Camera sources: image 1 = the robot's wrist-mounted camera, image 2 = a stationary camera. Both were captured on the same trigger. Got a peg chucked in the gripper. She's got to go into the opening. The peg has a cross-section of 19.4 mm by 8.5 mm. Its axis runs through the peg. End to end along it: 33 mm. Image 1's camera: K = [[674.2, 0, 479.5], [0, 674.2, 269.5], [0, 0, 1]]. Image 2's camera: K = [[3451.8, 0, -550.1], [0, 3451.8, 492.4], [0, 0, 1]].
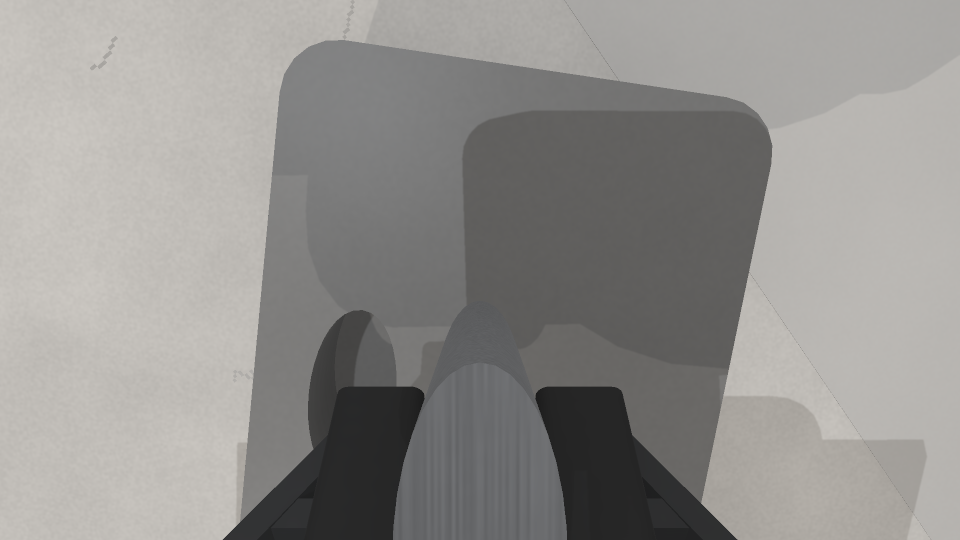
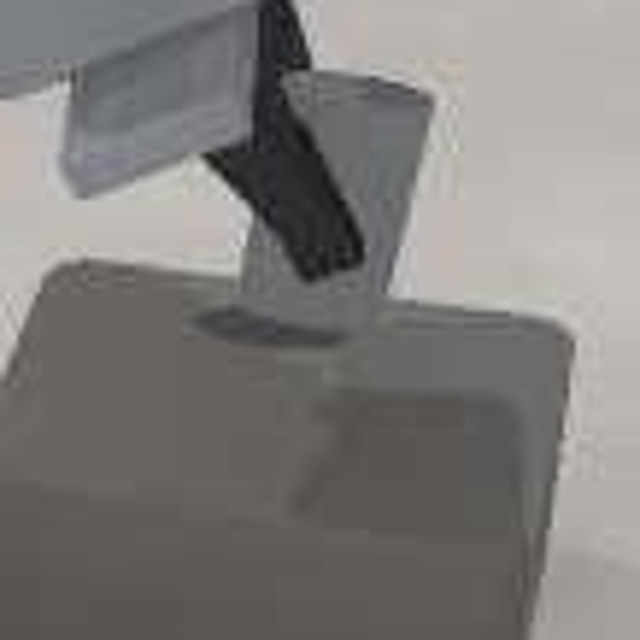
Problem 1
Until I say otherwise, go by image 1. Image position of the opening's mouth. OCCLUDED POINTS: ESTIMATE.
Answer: (352, 397)
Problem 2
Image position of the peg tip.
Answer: (479, 399)
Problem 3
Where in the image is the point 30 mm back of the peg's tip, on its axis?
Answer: (479, 531)
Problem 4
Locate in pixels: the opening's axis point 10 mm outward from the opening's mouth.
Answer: (335, 430)
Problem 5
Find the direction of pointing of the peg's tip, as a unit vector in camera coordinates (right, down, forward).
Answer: [0.00, -0.04, 1.00]
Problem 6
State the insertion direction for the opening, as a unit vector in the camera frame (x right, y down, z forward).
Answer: [-0.02, -0.16, 0.99]
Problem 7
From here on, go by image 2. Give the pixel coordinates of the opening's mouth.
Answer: (271, 328)
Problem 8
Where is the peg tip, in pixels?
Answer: (308, 309)
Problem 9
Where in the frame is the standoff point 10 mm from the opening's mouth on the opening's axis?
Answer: (276, 267)
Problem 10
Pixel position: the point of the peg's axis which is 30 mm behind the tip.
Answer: (352, 113)
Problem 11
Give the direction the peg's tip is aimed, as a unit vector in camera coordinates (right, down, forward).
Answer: [-0.04, 0.80, 0.59]
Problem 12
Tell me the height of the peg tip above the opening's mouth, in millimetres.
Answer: 13.0 mm
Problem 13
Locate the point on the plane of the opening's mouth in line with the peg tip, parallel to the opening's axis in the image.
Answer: (301, 390)
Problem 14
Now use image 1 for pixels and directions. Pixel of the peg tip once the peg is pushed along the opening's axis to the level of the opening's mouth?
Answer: (478, 360)
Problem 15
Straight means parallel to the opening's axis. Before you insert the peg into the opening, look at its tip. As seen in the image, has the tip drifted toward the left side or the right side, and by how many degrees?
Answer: The right side, 3 degrees
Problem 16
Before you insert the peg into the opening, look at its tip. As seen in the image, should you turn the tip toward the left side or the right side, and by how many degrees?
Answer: The left side, 3 degrees
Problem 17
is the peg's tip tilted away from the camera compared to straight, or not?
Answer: yes
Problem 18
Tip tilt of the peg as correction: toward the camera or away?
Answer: As correction, the tip should be tilted 6° toward the camera.
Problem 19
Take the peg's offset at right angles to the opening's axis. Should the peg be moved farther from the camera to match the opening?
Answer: Yes
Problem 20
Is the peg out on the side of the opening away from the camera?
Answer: No
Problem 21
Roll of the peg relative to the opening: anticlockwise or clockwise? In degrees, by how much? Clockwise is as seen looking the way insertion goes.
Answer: anticlockwise, 8 deg
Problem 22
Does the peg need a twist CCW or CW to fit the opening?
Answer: It needs an 8° twist CW.
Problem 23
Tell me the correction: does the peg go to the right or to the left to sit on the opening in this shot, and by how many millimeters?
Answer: To the left, 13.3 millimeters
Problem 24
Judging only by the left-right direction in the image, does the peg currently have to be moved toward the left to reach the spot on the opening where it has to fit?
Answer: Yes
